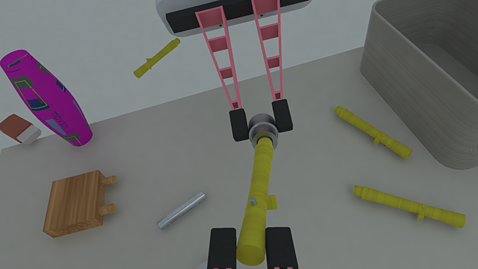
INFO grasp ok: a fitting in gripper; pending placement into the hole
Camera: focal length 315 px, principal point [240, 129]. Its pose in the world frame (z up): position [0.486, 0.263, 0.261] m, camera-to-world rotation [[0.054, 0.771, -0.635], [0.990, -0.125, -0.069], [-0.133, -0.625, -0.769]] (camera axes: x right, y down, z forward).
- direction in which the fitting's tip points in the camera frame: [0.14, -0.46, 0.88]
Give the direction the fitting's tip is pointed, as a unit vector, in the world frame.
[-0.90, 0.13, -0.41]
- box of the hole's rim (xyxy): [256, 135, 272, 149]
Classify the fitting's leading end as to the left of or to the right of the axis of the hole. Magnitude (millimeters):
right, 0.1 mm
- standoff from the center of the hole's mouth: 0.8 mm
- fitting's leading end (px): [265, 143]
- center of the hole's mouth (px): [264, 142]
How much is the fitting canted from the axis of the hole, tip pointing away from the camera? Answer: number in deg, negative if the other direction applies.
0
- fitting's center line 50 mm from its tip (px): [257, 198]
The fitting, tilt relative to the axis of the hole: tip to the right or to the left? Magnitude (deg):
right, 9°
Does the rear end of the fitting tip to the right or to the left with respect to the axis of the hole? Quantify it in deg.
left, 9°
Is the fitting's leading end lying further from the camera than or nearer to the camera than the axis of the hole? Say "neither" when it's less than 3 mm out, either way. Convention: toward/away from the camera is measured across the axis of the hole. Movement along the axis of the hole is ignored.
neither
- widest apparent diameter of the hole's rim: 16 px
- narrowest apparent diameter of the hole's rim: 14 px
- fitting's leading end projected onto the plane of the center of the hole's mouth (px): [265, 142]
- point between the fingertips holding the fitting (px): [250, 235]
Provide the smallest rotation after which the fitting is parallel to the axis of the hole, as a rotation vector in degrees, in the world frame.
[-4, 0, 8]
